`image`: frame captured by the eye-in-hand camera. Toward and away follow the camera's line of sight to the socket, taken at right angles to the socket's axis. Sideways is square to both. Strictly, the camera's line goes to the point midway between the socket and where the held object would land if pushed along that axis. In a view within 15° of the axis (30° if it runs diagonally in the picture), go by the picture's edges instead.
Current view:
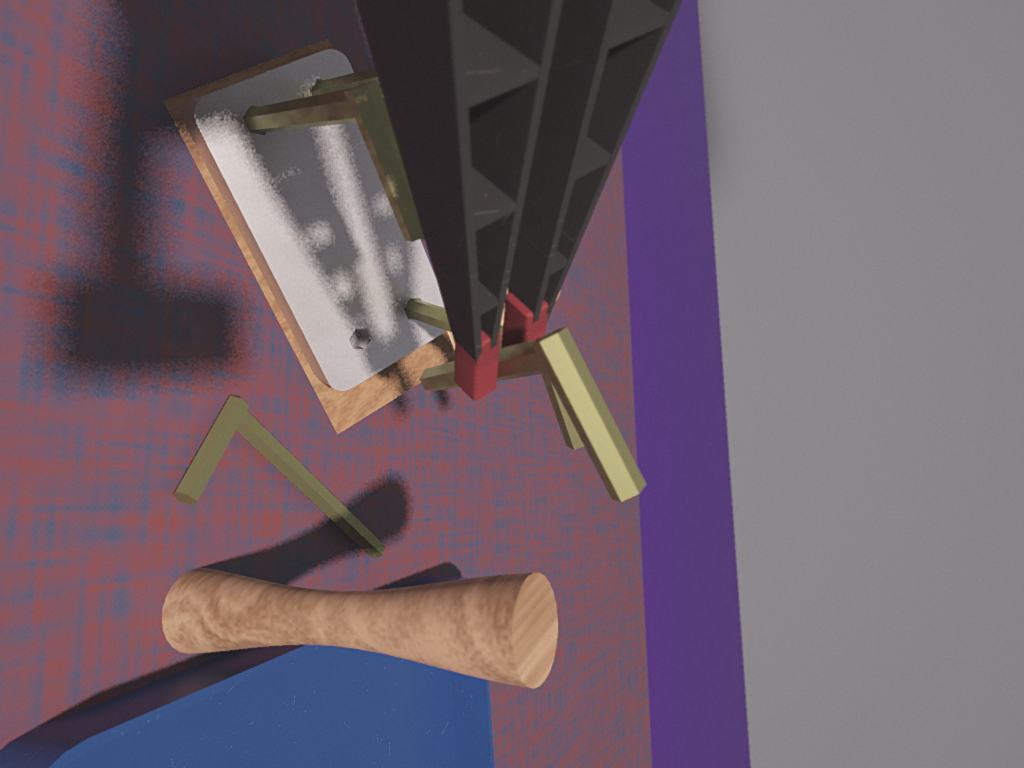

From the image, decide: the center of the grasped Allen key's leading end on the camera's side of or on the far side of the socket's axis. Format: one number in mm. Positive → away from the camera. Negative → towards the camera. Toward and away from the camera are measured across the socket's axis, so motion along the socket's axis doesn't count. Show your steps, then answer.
Tip at (430, 379), socket at (361, 339)
Gap along the axis ≈ 45.4 mm
Pushed straight in, it lands at (365, 348)
Its miss has a component of 7.2 px away from the camera
Scale that way ≈ 2.77 px/mm
Offset = 7.2 / 2.77 = 2.6 mm
So: 2.6
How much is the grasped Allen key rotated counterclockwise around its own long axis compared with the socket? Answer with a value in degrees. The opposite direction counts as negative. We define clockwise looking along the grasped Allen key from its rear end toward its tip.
-2
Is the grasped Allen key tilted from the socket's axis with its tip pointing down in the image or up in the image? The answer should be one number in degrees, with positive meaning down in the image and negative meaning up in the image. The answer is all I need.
10
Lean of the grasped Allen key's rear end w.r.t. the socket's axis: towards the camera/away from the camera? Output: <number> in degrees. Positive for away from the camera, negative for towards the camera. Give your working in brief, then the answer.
Tip at (430, 379)
50 mm back along its center line: (492, 366)
If it were straight, that would be at (534, 429)
The difference has a component of 55.4 px towards the camera
At about 3.48 px/mm, that's 55.4 / 3.48 = 15.9 mm
Its rear end leans asin(15.9 / 50) = 19° that way, so its tip points away from the camera
So: -19
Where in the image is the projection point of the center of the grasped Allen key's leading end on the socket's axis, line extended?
(426, 369)
